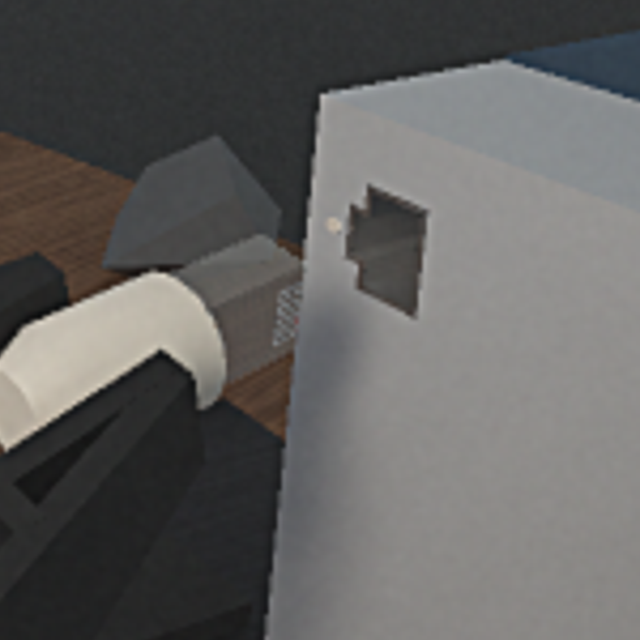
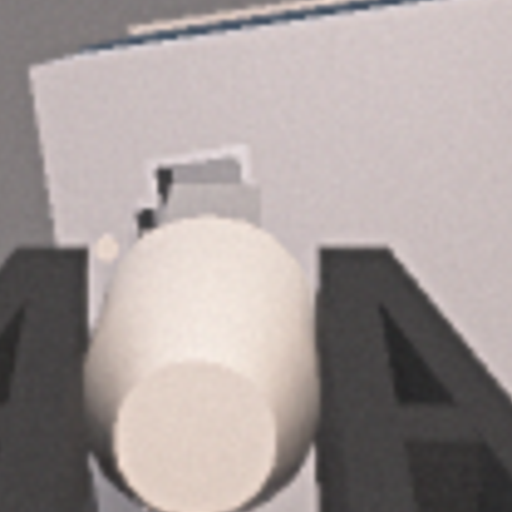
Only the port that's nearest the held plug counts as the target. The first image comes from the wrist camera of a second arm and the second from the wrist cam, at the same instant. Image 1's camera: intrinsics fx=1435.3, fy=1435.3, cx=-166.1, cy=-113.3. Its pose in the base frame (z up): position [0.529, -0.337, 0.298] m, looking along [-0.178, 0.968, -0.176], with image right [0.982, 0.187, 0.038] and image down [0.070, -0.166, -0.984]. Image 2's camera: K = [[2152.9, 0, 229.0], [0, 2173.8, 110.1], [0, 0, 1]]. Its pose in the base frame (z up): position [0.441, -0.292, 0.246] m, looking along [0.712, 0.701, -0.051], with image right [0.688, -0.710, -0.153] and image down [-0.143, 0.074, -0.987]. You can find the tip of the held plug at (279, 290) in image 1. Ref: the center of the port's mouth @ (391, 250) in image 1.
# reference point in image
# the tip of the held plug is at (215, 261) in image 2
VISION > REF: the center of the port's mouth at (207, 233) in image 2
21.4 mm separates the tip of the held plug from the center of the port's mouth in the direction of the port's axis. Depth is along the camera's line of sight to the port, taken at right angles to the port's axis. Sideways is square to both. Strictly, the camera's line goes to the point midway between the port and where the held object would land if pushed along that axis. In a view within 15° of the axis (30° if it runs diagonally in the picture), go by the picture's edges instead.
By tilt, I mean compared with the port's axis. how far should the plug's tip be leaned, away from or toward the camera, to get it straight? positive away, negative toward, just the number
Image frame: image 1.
+4°
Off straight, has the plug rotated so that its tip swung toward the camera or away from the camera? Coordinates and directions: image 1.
Toward the camera
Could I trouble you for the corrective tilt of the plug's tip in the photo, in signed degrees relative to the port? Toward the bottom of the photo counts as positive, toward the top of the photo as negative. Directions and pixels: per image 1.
+7°
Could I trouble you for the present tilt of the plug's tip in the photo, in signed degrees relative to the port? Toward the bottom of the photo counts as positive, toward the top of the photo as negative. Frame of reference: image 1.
-7°
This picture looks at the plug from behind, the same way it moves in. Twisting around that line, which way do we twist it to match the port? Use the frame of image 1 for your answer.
Counterclockwise.
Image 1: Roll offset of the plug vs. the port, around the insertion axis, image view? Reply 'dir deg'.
cw 10
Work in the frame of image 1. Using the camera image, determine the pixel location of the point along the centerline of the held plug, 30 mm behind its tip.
(71, 387)
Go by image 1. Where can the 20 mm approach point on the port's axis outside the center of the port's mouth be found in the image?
(274, 282)
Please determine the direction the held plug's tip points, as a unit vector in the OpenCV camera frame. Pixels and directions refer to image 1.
[0.86, -0.20, 0.48]
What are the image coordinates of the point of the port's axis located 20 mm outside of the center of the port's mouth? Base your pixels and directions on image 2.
(190, 264)
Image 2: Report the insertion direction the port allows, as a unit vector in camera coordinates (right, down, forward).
[0.05, -0.06, 1.00]
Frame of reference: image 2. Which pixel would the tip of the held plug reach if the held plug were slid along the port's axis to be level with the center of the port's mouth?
(231, 227)
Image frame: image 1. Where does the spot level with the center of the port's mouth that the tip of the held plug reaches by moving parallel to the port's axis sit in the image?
(405, 255)
